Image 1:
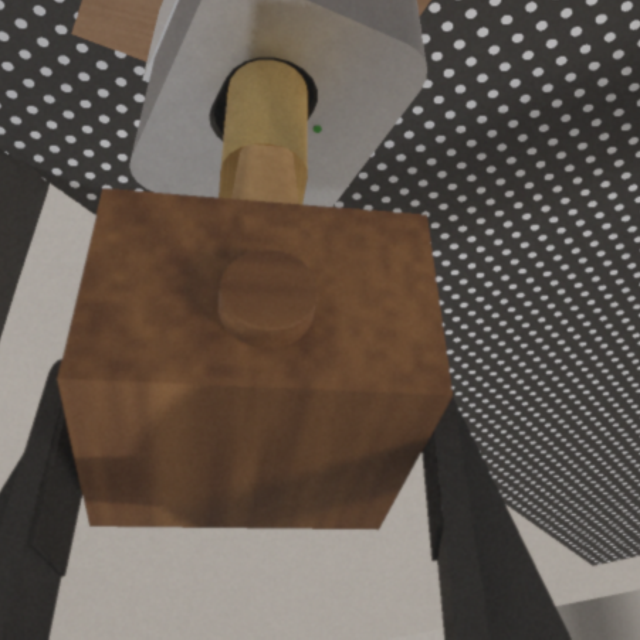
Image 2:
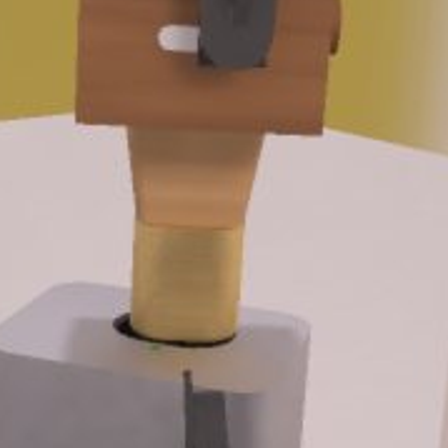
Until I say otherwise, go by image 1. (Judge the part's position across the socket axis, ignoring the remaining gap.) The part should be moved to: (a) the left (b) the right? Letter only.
a
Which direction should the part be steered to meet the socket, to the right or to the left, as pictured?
It should be steered to the left.
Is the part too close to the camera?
Yes.
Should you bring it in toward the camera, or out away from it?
Out away from it
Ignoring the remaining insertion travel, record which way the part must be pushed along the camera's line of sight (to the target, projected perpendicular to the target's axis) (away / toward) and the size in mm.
Away, 2 mm
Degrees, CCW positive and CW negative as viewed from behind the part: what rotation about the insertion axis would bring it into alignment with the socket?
-18.2°
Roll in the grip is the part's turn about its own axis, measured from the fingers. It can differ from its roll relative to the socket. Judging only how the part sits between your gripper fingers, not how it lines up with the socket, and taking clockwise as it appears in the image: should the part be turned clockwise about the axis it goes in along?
No
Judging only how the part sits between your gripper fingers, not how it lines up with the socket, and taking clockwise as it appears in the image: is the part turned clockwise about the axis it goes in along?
Yes
